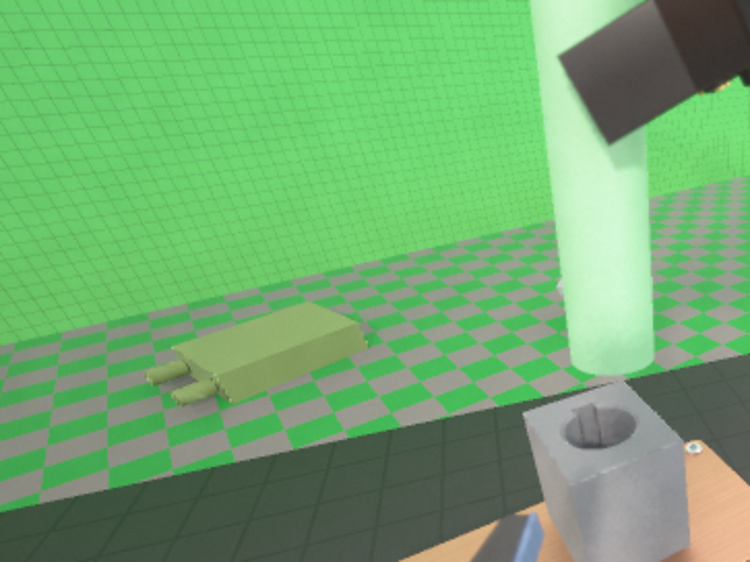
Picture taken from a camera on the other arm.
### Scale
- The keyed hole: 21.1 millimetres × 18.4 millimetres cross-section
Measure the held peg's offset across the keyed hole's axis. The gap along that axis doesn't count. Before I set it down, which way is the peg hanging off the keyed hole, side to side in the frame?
Right

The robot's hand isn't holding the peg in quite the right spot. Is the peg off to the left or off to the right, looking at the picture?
It's off to the right.

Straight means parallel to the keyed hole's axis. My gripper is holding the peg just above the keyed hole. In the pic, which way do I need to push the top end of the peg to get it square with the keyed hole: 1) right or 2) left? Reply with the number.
2

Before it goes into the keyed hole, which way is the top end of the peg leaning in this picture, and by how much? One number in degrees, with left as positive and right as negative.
-3°

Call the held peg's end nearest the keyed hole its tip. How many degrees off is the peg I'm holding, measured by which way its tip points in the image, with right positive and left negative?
-3°

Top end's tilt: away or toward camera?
away

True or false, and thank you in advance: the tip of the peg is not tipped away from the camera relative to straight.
True

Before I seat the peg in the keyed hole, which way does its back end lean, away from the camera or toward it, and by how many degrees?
Away from the camera, by 4 degrees.

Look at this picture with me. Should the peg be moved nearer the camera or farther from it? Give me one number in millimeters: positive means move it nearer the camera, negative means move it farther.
-14.1 mm

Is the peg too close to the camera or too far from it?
Too close
